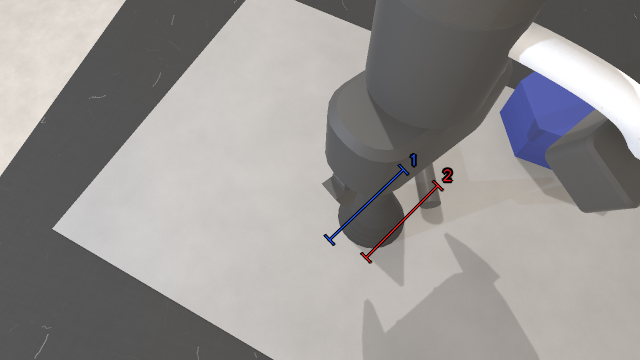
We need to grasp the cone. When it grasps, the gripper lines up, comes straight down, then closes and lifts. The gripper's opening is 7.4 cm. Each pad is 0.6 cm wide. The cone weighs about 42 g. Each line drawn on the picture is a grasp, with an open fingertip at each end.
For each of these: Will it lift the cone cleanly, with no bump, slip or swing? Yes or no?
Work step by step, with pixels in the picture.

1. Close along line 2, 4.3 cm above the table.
Open fingertips: (366, 257) and (437, 185)
Way in: clear.
Between the pads: nothing. They close 1.3 cm to the side of it.
Answer: No
